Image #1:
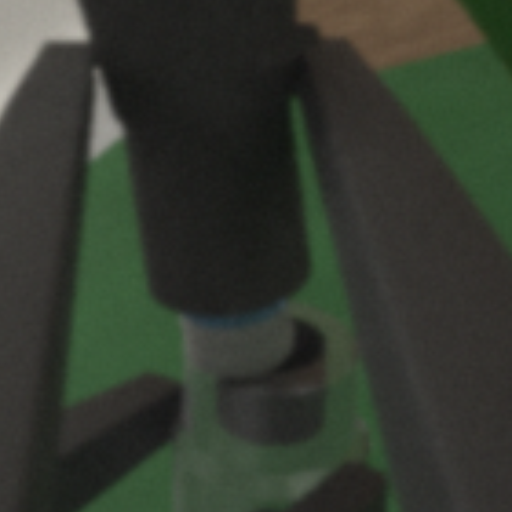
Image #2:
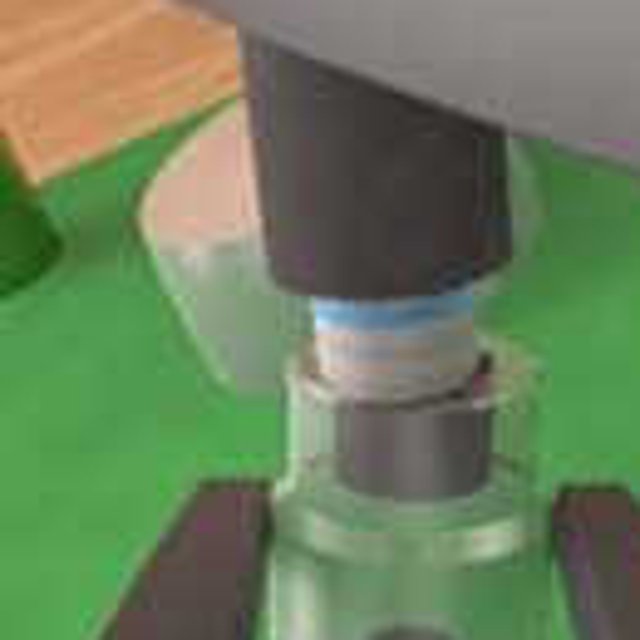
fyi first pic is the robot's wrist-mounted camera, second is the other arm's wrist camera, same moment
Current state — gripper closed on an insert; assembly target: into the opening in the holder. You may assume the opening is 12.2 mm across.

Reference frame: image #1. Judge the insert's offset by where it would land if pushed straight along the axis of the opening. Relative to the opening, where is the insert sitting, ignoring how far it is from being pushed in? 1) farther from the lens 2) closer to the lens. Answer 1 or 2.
2

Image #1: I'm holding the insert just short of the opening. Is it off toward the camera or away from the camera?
It's off toward the camera.

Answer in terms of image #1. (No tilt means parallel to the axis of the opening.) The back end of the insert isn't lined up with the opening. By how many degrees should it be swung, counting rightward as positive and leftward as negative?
+8°

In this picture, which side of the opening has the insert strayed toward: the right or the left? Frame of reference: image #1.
It has strayed toward the left.

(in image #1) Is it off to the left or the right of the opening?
left

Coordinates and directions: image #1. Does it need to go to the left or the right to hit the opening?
right
